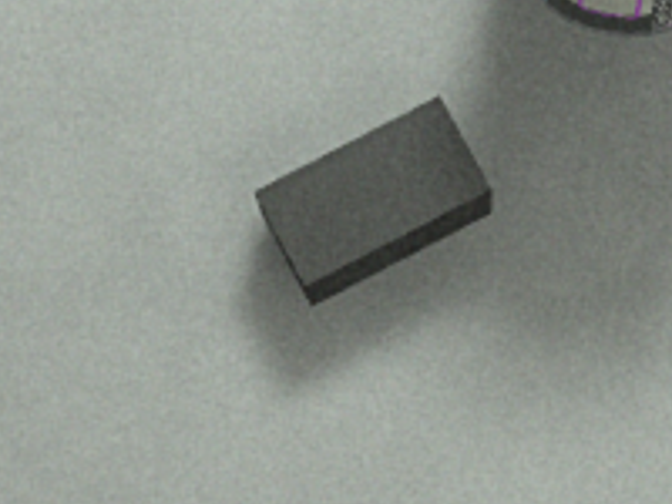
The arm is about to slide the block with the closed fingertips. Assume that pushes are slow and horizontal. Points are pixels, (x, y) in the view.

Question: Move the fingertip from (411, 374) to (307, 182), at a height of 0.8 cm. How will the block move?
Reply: It slides, and turns clockwise by about 65° (seen from above).

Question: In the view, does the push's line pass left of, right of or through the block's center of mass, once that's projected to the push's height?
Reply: Left of it

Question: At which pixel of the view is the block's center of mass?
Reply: (374, 202)

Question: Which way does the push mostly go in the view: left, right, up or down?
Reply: up
